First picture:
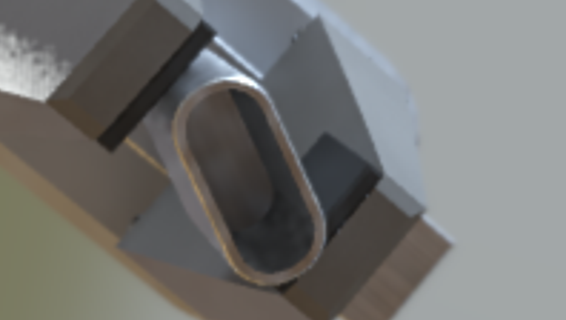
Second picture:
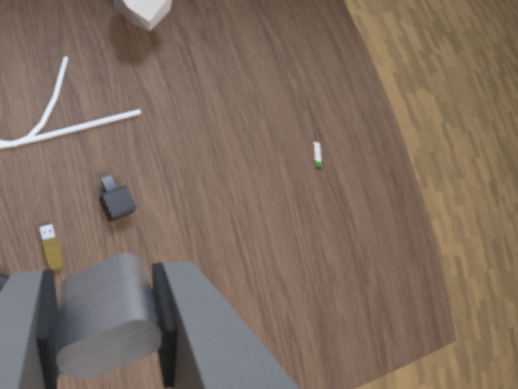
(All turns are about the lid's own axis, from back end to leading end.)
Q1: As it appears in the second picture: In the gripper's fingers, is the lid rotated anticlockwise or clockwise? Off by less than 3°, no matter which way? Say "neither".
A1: Anticlockwise

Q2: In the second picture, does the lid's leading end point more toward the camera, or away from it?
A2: Away
